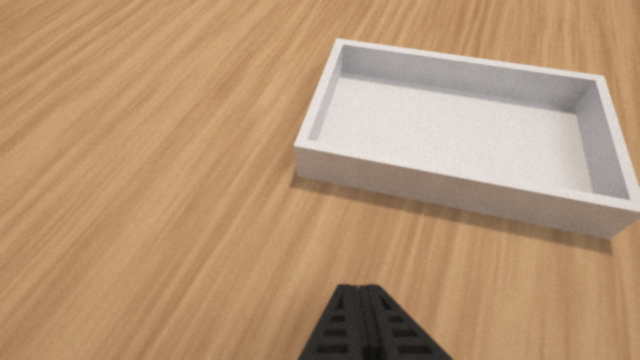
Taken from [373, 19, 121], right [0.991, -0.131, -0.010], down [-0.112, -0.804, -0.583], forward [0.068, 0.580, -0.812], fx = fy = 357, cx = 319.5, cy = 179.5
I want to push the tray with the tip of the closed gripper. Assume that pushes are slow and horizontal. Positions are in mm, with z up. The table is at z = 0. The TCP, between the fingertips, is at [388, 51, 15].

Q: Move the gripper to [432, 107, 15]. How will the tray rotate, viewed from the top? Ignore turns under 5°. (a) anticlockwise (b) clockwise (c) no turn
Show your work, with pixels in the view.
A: The push goes from [358, 296] to [440, 141].
In the view, it goes mostly up.
The center of mass is at [451, 130]. Projected to the push's height, it's at [457, 116].
The push's line passes through the center of mass.
Pushing up, through the center of mass, slides it with almost no turn.
Answer: c

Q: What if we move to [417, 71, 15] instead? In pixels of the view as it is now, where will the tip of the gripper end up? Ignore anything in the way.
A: [430, 224]

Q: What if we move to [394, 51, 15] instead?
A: [378, 293]

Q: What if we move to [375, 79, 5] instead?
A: [306, 231]
